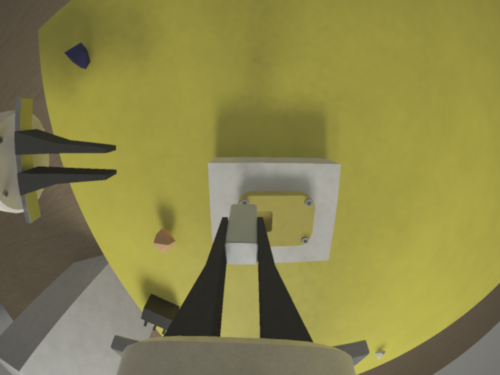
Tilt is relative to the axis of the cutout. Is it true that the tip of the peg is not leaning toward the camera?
No
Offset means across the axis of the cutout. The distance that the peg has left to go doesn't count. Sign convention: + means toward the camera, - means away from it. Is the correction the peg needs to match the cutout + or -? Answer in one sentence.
The correction is -.
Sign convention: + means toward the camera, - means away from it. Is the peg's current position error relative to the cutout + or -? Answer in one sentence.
The error is +.
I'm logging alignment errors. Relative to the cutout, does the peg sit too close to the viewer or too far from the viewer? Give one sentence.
It sits too close to the viewer.
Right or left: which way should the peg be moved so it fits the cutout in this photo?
right
